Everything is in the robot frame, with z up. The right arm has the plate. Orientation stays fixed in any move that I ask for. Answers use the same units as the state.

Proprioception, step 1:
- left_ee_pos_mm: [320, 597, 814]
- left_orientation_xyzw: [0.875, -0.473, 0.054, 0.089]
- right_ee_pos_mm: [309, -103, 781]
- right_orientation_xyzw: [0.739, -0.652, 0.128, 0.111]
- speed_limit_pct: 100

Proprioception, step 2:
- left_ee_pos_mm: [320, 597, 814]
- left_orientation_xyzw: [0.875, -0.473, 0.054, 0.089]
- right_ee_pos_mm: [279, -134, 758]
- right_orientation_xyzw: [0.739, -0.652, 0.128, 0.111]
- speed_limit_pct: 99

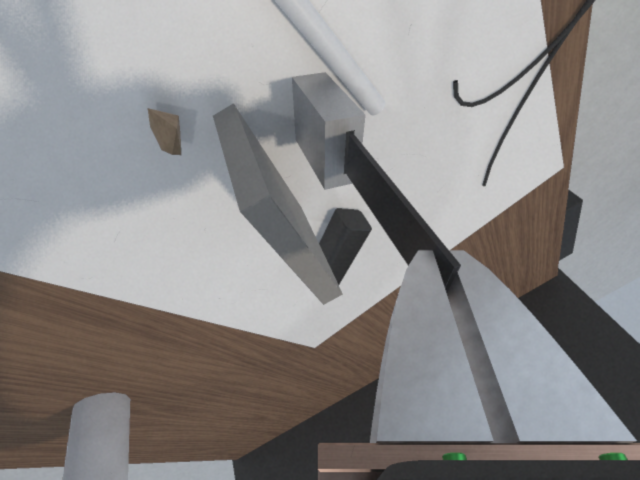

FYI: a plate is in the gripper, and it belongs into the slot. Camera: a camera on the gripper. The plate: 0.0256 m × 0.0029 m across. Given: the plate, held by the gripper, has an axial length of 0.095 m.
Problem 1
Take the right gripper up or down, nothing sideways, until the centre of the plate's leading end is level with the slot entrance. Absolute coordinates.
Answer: [279, -134, 755]
